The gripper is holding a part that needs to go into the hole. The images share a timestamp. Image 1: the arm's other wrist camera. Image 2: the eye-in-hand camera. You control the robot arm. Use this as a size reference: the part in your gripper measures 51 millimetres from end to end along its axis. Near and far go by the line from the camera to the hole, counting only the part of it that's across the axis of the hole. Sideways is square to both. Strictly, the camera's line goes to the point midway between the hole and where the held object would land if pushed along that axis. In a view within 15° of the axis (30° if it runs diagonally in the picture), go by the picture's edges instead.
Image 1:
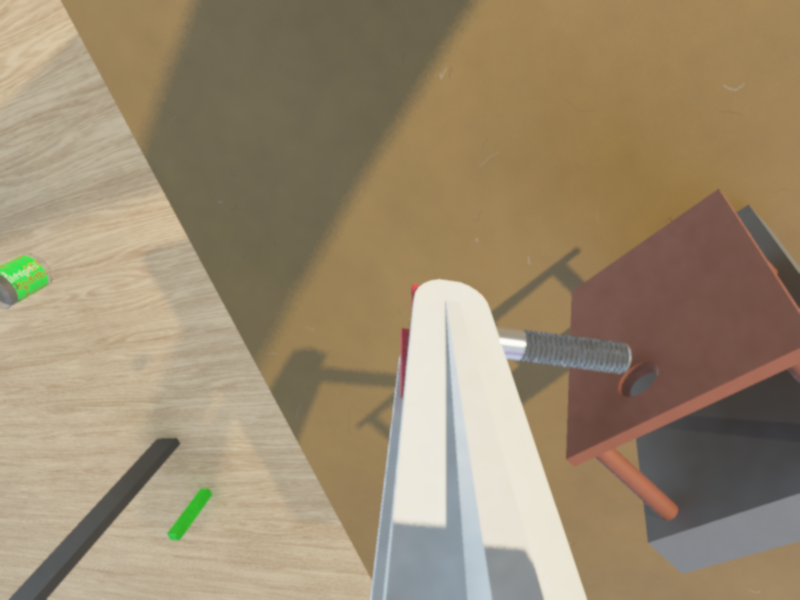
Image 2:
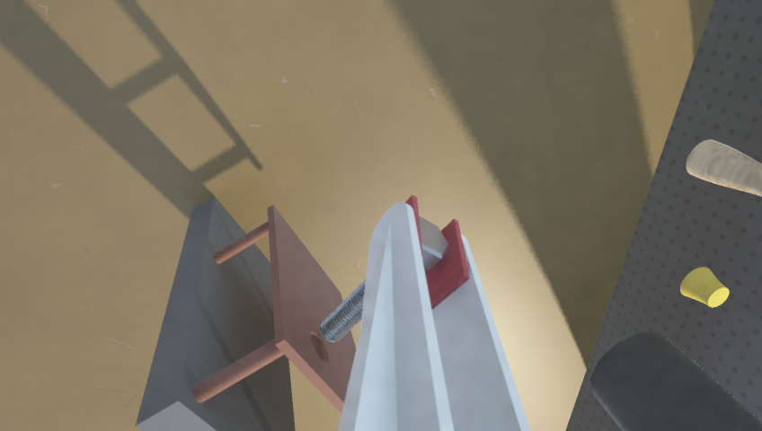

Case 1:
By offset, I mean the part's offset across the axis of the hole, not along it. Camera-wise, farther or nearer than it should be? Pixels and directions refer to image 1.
Farther

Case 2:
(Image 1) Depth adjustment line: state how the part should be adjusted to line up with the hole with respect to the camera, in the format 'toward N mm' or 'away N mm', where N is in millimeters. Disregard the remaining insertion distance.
toward 3.5 mm

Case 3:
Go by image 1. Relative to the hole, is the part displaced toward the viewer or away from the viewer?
Away from the viewer

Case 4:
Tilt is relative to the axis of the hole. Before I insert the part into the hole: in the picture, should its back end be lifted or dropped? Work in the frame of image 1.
Lifted

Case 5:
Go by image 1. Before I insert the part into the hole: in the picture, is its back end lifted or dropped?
Dropped

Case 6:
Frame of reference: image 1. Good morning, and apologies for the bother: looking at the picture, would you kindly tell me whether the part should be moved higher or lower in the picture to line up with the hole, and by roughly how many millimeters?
Lower, by 1.1 mm

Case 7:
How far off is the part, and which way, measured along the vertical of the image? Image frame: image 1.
1.1 mm toward the top
